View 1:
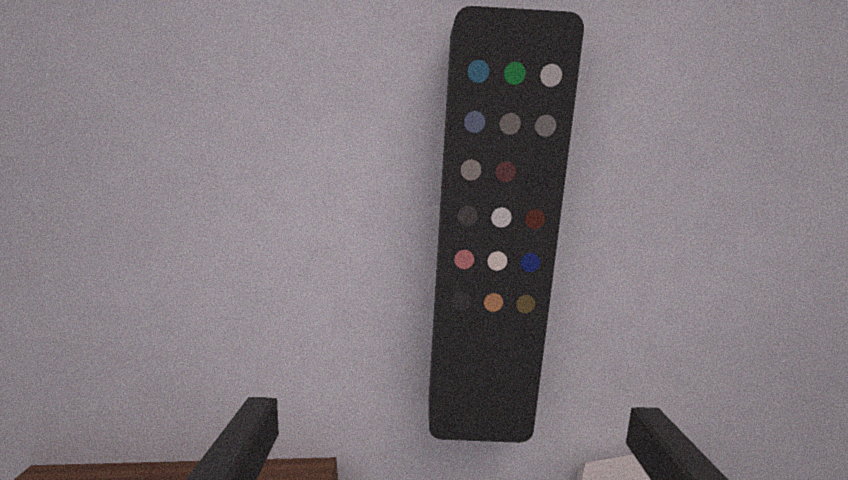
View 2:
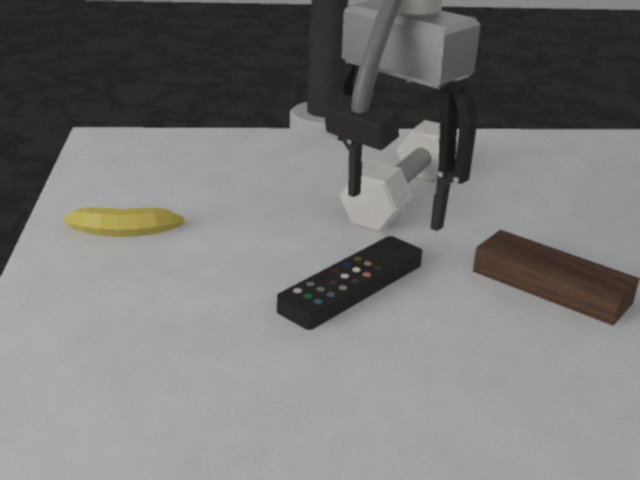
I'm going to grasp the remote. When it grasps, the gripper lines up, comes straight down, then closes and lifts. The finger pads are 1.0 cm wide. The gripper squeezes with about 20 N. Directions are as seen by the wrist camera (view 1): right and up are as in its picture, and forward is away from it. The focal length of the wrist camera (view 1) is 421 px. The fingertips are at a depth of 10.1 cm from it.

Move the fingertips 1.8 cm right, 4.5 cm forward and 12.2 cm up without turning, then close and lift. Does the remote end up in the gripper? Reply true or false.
false

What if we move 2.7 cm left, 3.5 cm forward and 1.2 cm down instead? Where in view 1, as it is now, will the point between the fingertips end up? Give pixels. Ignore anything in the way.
(362, 410)

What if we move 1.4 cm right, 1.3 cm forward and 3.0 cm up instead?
(501, 287)
